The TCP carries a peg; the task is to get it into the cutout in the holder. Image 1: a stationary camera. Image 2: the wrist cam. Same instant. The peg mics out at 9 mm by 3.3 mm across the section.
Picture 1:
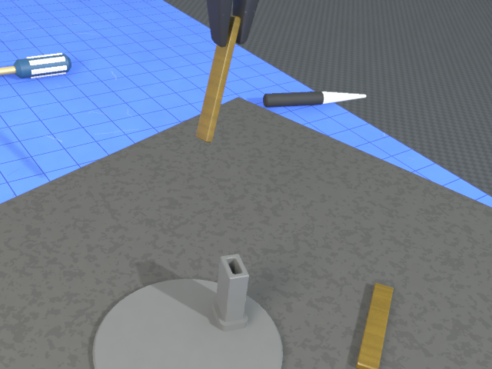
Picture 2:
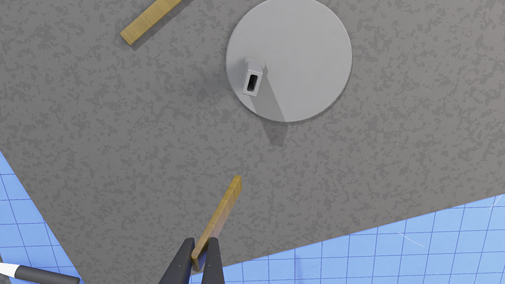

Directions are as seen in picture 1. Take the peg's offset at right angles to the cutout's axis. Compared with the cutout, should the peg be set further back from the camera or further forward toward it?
Further forward
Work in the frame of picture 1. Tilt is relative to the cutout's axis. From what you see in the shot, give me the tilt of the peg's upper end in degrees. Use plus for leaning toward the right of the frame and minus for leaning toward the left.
8°
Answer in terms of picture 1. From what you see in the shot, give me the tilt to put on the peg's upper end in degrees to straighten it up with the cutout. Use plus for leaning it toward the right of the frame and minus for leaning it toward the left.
-8°
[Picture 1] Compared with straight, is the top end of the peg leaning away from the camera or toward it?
Away
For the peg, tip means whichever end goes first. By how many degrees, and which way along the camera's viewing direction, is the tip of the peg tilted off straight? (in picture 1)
19° toward the camera
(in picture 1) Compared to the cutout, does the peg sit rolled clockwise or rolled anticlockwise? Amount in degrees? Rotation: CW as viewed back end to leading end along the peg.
anticlockwise, 16 degrees
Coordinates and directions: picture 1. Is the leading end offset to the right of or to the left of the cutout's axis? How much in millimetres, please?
left, 17.6 mm
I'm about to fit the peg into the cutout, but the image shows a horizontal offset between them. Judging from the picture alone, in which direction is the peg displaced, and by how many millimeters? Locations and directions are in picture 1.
Left, 17.6 mm.
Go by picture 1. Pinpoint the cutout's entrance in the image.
(234, 265)
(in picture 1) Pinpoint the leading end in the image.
(203, 139)
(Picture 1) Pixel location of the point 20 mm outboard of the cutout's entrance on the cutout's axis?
(238, 227)
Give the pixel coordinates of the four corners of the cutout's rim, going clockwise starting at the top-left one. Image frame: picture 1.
(226, 258), (235, 257), (242, 272), (233, 274)
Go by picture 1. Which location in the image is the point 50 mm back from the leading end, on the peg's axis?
(230, 23)
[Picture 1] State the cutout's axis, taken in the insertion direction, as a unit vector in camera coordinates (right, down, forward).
[-0.10, 0.83, 0.55]
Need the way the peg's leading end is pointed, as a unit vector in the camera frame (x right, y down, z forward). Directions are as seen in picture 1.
[-0.24, 0.94, 0.23]
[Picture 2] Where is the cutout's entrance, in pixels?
(252, 83)
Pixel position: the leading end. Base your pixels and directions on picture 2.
(238, 181)
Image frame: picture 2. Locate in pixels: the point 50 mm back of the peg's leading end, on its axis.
(197, 258)
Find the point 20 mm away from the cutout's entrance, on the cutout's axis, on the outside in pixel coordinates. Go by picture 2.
(252, 93)
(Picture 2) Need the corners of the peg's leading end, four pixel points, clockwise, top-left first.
(236, 175), (240, 175), (241, 187), (237, 187)
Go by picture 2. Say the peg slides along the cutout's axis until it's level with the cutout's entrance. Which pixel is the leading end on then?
(240, 151)
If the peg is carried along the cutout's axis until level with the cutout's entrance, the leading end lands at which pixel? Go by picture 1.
(198, 208)
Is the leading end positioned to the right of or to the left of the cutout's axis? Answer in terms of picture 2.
left
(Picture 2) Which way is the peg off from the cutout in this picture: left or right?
left
